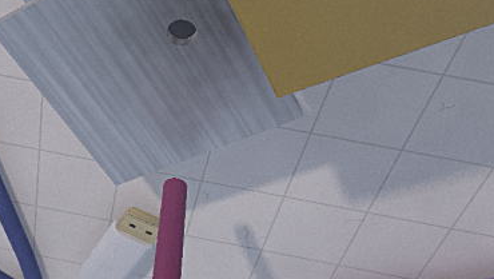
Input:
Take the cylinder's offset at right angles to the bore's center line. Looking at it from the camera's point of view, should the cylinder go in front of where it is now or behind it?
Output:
front
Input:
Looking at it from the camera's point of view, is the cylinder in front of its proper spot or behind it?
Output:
behind
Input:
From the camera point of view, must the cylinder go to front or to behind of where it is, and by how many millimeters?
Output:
To front, 37.0 mm
